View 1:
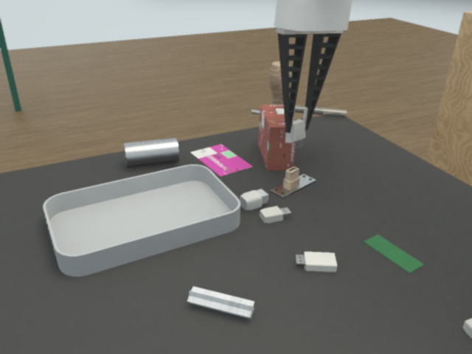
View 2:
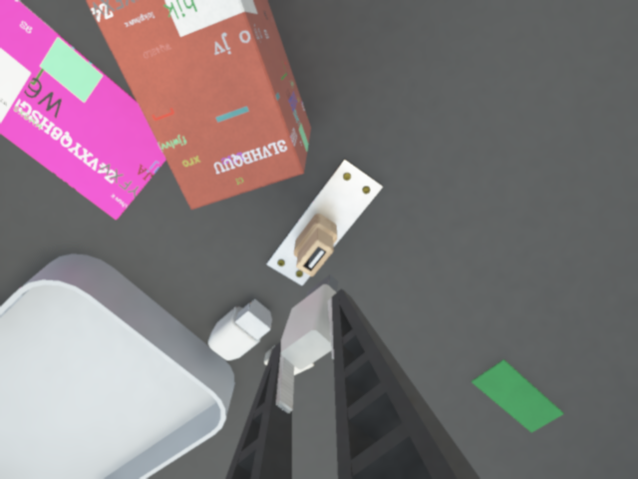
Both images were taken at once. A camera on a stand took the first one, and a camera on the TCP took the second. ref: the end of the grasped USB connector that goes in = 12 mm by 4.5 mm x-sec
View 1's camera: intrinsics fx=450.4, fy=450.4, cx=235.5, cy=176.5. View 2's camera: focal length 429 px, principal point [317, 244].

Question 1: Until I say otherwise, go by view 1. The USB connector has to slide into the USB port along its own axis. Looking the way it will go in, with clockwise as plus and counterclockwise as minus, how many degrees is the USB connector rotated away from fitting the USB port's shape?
+10°

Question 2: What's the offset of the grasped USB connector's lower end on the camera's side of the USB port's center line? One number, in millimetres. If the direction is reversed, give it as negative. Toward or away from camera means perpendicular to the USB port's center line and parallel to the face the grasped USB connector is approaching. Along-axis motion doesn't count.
-5

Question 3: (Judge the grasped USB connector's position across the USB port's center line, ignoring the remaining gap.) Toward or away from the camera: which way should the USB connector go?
Toward the camera

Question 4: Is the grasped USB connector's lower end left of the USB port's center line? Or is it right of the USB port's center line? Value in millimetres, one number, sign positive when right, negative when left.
4

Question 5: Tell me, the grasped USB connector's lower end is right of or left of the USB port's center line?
Right

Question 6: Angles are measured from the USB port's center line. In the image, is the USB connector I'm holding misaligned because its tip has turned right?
Yes
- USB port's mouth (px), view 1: [292, 169]
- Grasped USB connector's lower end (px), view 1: [298, 147]
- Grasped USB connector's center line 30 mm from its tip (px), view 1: [297, 125]
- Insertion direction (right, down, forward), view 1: [-0.02, 0.87, 0.49]
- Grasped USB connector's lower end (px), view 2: [323, 286]
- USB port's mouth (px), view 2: [314, 259]
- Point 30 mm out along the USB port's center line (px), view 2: [312, 297]
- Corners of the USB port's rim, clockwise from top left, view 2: [318, 246], [327, 251], [311, 271], [302, 266]
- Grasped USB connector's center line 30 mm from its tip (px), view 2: [309, 340]
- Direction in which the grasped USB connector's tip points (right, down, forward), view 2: [0.15, -0.46, 0.88]
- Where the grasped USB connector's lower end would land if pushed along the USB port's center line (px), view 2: [323, 249]
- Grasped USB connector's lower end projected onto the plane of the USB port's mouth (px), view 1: [296, 168]
